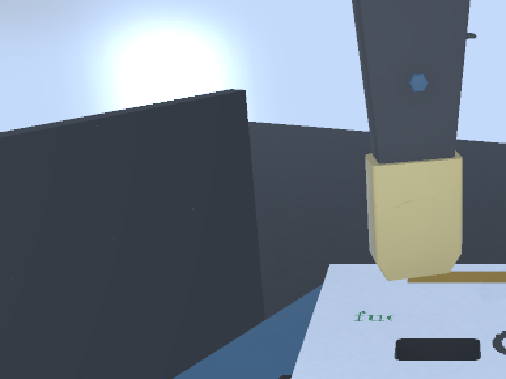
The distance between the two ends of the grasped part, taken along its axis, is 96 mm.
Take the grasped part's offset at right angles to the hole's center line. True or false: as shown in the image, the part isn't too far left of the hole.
False
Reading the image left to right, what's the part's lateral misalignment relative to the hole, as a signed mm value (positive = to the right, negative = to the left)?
-2 mm
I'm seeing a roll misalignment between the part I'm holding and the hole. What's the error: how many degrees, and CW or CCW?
17° CCW
